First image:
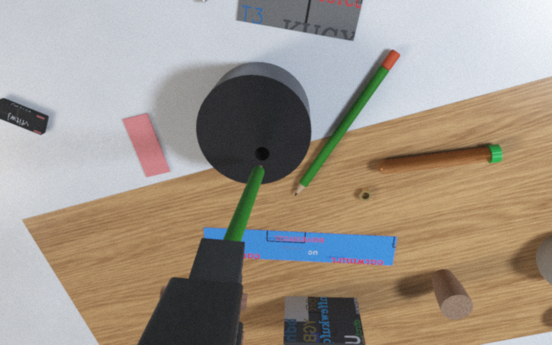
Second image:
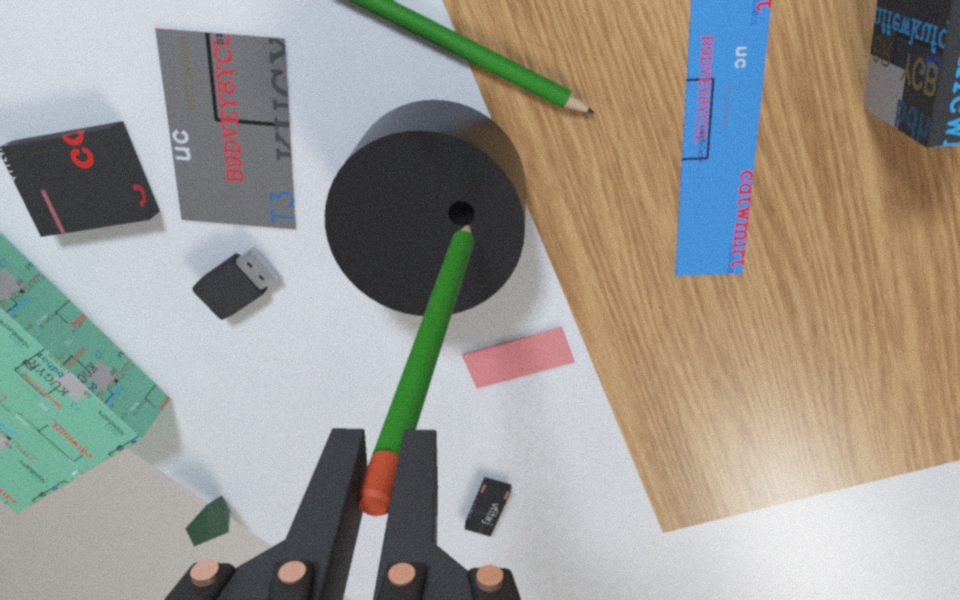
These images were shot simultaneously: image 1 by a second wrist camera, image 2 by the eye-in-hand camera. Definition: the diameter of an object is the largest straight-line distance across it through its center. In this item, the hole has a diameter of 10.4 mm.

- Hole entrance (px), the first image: (262, 153)
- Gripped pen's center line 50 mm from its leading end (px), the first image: (249, 194)
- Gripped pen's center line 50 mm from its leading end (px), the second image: (445, 293)
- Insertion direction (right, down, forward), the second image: [0.06, -0.47, 0.88]
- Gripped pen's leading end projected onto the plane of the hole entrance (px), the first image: (262, 158)
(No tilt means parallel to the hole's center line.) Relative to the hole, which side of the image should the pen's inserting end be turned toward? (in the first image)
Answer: Left
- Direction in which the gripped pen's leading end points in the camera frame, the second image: [0.13, -0.51, 0.85]
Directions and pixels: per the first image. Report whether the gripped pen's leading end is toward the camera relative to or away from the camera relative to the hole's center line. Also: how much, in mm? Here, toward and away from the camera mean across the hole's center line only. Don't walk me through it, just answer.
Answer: Away, 3.7 mm
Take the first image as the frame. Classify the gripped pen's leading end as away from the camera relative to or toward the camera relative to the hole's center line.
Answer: Away
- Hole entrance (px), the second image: (461, 213)
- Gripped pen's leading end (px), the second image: (468, 224)
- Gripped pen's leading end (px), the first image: (260, 165)
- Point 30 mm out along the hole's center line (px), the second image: (454, 245)
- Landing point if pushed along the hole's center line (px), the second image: (470, 212)
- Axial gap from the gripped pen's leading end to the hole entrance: 11.5 mm
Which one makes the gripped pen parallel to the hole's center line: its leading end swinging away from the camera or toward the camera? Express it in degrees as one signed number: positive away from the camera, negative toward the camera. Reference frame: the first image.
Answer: -4
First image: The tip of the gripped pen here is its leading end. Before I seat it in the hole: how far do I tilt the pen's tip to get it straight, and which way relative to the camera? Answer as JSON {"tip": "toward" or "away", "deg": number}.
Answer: {"tip": "toward", "deg": 4}
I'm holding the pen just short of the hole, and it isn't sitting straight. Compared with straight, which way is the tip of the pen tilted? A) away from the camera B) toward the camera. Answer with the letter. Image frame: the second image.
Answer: B
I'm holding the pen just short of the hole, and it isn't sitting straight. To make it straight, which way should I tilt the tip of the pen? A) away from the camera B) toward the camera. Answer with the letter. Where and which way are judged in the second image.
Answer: A
